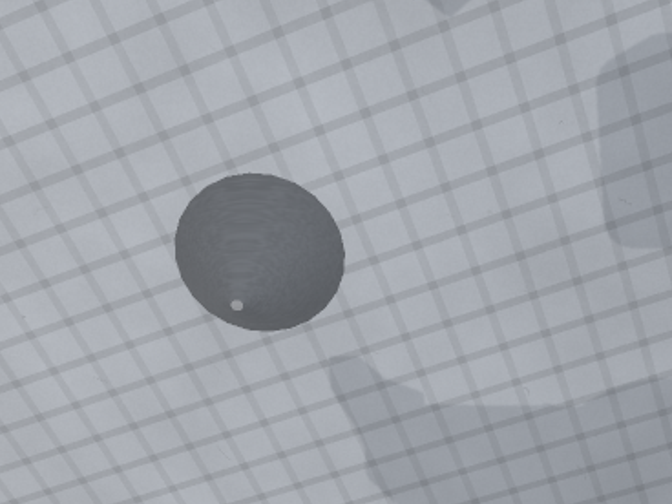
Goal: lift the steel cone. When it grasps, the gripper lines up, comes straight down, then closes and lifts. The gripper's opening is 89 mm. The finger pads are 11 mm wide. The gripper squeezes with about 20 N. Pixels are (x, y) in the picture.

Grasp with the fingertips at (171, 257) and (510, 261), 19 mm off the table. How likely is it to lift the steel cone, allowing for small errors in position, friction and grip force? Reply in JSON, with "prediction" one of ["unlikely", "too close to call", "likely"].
{"prediction": "too close to call"}
